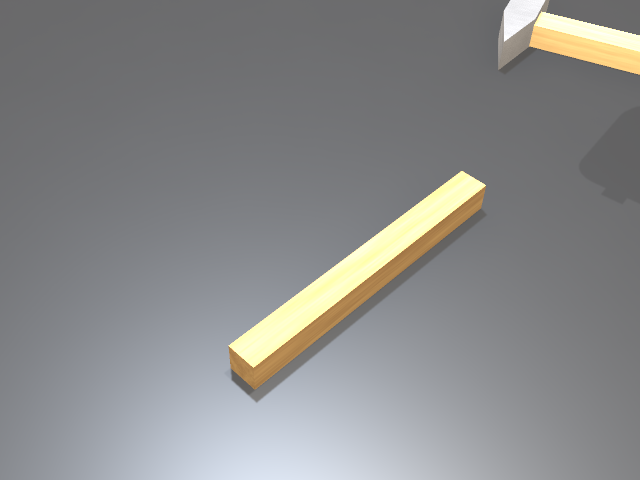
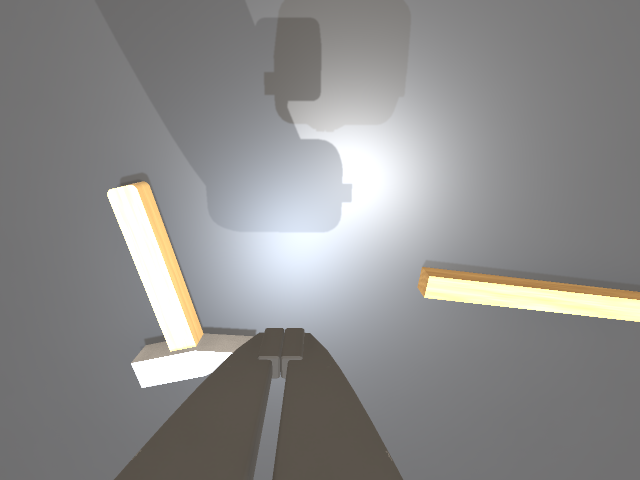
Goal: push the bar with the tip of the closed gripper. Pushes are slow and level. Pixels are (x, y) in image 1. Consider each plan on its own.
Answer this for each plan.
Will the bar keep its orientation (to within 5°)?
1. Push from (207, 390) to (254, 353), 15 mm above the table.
Yes
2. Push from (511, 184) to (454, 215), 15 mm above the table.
Yes
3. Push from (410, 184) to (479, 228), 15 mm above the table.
No
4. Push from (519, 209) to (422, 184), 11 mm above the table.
No
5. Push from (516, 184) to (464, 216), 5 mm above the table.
Yes
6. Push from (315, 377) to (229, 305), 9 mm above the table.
No
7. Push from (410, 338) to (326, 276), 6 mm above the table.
No
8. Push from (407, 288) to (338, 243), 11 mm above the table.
No
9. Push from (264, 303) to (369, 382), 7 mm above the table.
No
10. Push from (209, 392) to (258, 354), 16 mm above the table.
Yes
